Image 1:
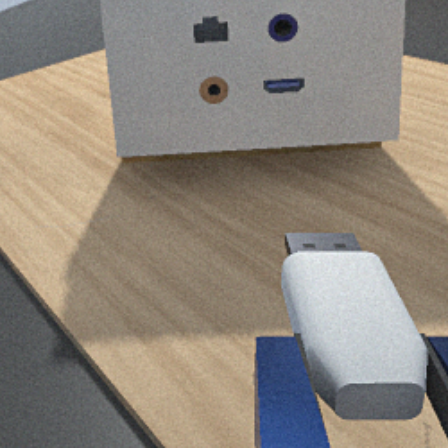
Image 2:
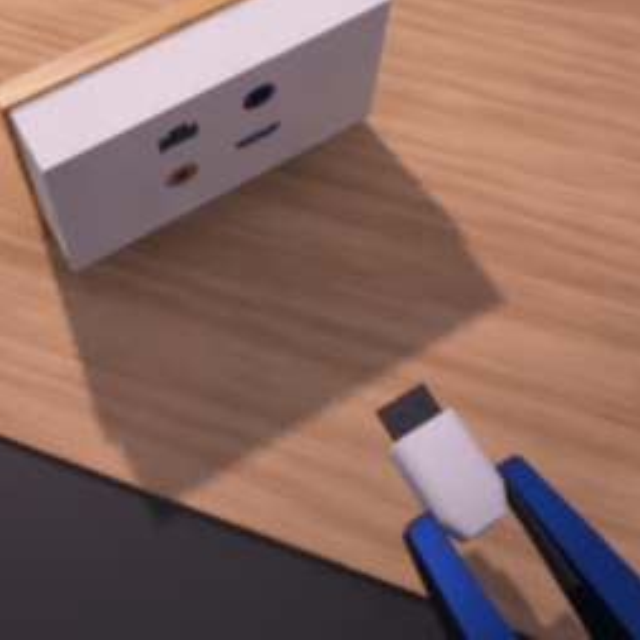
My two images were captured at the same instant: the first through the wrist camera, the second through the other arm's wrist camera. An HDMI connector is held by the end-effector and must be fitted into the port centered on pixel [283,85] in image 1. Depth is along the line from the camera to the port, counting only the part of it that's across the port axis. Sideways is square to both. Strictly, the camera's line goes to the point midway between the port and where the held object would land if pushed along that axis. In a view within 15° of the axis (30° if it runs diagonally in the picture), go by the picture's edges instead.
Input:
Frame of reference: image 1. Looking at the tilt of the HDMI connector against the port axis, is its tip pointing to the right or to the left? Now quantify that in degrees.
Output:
0°
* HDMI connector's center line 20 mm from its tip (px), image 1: [348, 319]
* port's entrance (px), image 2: [257, 136]
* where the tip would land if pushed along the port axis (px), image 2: [232, 149]

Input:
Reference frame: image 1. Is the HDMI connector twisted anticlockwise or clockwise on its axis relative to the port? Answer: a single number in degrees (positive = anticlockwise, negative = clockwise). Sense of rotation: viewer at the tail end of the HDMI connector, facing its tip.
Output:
-4
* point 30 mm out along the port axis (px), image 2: [314, 218]
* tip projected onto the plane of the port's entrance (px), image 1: [260, 88]

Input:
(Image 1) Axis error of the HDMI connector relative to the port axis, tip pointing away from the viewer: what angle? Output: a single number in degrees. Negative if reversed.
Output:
0
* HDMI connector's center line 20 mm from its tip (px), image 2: [447, 471]
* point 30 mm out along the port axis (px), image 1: [302, 124]
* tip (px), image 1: [318, 241]
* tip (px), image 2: [398, 398]
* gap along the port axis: 81.6 mm

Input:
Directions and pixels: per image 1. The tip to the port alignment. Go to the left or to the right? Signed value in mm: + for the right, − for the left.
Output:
8.0
